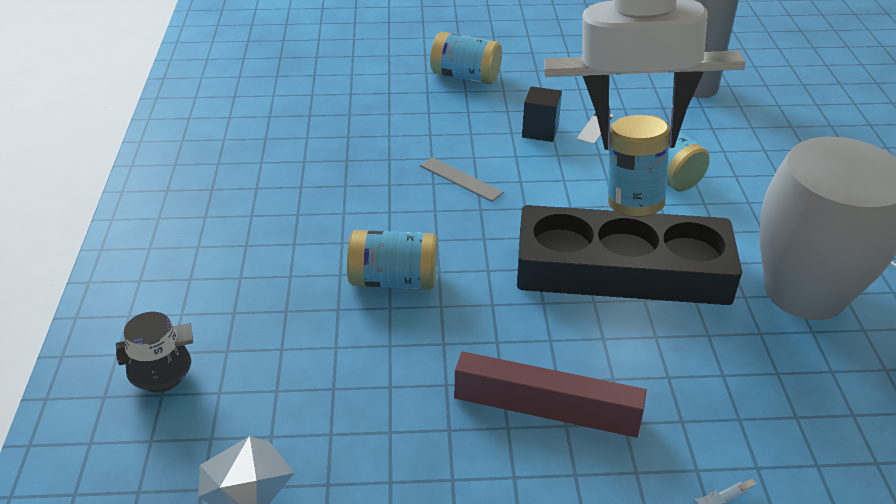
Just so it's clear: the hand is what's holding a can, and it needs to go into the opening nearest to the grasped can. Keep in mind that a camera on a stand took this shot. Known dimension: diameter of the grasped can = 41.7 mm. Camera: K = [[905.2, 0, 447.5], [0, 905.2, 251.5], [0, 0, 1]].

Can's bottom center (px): (636, 204)
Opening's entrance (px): (628, 236)
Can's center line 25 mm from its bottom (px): (637, 174)
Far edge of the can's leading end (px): (639, 191)
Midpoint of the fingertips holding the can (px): (638, 147)
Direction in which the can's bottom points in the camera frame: [0.08, 0.84, 0.54]
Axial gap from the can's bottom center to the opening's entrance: 23.5 mm
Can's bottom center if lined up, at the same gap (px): (632, 212)
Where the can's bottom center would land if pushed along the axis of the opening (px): (632, 228)
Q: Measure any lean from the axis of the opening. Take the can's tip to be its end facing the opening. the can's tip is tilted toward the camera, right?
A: yes
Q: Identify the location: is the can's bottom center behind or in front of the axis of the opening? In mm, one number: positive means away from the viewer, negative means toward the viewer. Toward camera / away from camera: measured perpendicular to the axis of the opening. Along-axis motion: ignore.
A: +10.6
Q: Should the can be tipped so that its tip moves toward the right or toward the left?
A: Its tip should move toward the left.
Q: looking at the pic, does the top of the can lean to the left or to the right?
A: left
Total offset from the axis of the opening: 10.7 mm
